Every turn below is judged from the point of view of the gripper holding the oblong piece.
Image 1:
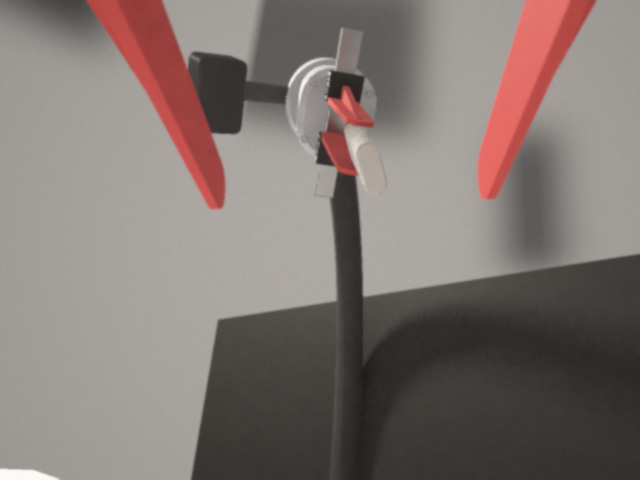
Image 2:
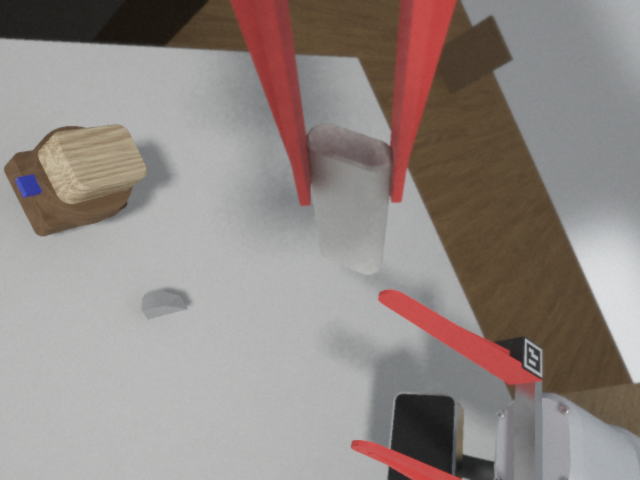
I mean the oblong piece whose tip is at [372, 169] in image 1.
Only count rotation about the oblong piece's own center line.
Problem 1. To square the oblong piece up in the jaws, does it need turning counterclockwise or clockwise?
Counterclockwise
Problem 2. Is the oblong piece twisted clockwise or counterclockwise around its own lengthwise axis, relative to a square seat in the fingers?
Clockwise
